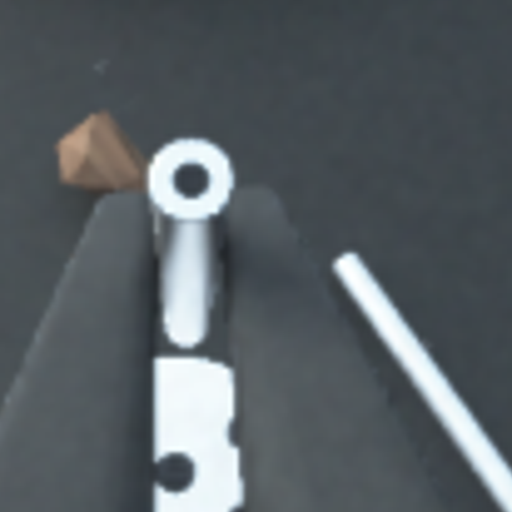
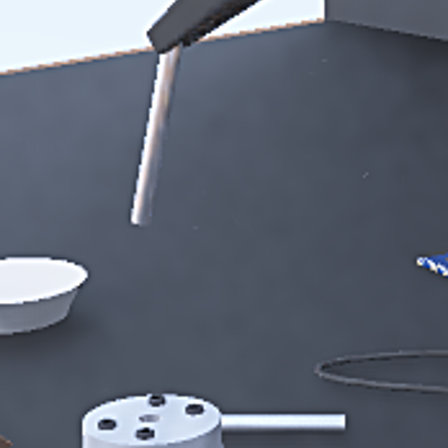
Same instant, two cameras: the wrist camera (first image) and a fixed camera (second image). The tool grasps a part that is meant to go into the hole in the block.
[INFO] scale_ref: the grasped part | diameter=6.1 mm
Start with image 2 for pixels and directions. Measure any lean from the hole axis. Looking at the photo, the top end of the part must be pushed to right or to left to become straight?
left
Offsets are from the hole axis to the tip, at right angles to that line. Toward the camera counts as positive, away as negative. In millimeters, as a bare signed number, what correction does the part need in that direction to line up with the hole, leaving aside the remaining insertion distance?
4
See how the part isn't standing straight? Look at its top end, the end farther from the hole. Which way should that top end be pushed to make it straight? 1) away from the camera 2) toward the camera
1
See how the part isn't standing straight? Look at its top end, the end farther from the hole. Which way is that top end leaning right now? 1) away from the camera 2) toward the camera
2
